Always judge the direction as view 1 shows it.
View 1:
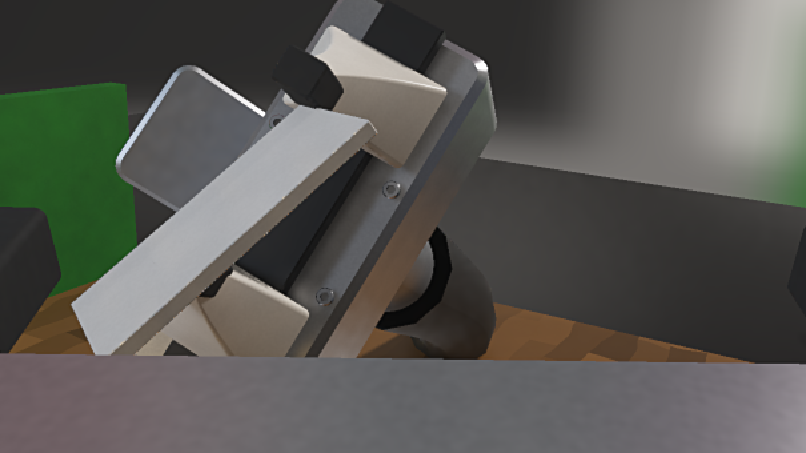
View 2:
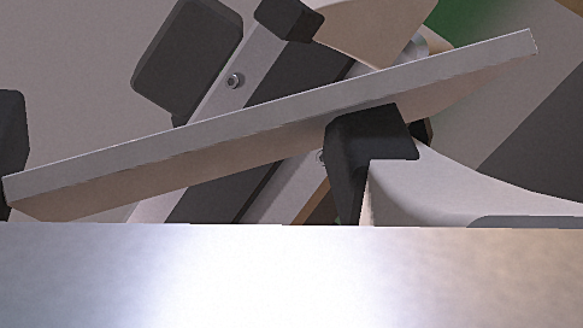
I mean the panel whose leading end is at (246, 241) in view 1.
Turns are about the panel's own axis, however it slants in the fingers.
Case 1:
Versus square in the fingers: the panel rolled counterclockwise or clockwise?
clockwise

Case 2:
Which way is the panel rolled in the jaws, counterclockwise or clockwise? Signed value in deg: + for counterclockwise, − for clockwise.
-17.2
